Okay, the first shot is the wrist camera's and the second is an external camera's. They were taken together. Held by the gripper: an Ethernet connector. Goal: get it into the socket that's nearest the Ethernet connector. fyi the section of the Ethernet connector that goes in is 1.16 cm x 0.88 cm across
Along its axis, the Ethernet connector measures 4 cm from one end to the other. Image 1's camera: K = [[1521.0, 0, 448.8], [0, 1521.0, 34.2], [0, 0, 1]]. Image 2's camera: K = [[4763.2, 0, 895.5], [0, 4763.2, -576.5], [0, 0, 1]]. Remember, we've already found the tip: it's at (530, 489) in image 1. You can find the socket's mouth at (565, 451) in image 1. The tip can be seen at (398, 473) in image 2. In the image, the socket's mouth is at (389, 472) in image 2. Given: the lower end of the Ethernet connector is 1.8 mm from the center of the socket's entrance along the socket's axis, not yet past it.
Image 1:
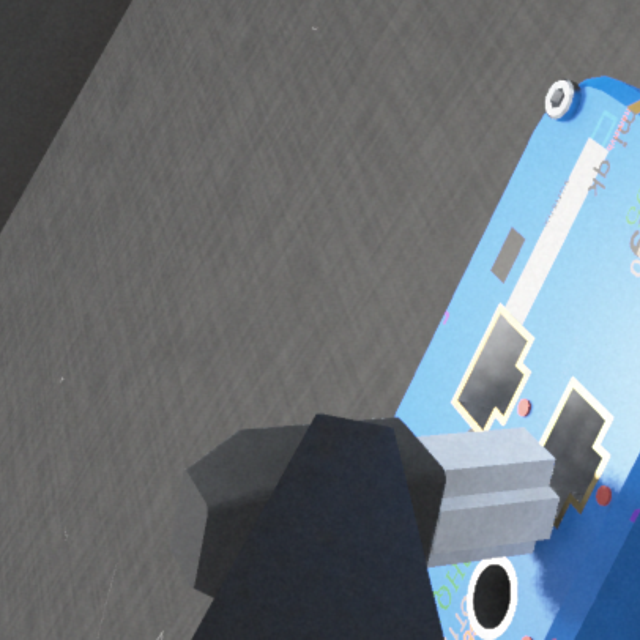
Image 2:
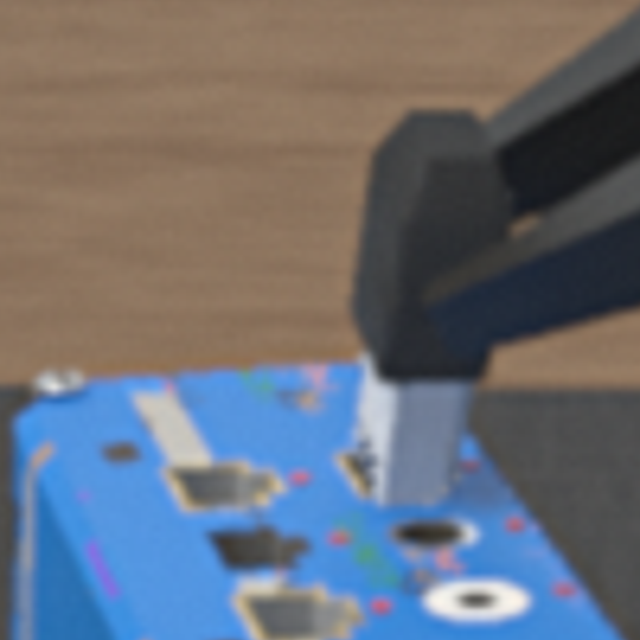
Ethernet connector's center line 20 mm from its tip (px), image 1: (368, 507)
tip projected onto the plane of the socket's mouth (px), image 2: (397, 490)
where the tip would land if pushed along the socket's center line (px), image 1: (542, 492)
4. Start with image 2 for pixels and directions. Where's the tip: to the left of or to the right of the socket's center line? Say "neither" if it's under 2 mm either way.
neither
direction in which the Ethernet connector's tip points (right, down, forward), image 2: [-0.17, 0.92, 0.35]
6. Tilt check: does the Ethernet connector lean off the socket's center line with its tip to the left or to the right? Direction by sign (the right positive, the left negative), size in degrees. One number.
-6
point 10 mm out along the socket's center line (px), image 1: (494, 434)
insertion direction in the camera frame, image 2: [-0.03, 0.99, 0.12]
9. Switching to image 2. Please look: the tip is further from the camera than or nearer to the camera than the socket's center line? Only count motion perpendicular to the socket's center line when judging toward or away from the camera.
nearer
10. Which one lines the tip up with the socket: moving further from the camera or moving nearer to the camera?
further
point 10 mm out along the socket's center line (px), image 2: (391, 377)
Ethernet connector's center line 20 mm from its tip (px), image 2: (424, 303)
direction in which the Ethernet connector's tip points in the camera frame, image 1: [0.86, 0.06, 0.50]
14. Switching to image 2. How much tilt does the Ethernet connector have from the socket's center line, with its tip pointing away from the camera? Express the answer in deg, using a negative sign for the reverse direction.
+14
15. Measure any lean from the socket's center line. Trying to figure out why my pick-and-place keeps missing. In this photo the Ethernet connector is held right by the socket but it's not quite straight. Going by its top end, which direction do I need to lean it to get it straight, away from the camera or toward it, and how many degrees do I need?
Away from the camera, 14°
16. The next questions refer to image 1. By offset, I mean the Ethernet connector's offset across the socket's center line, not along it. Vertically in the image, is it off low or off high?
Low
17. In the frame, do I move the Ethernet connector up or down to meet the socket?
up
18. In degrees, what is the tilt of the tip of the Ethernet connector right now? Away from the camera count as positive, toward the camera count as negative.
-4°
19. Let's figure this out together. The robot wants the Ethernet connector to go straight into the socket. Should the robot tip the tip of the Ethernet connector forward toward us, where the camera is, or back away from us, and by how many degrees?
Back away from us, 4 degrees.
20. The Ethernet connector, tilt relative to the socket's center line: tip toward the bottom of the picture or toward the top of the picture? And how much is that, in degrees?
up, 15°
